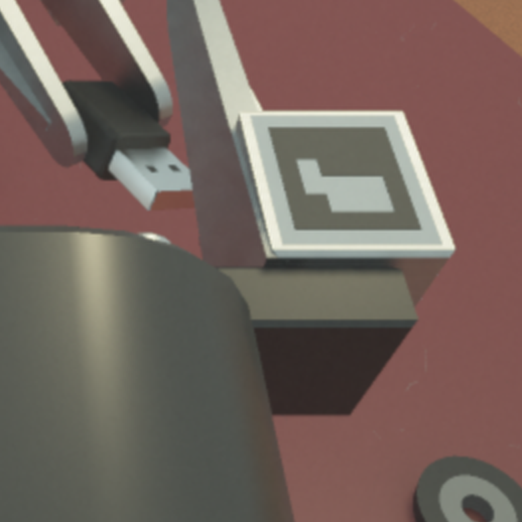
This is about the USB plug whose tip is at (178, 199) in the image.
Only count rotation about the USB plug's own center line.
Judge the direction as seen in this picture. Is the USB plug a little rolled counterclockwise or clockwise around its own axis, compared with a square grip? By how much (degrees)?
Clockwise, 25 degrees
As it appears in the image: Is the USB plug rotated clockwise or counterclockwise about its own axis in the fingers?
Clockwise
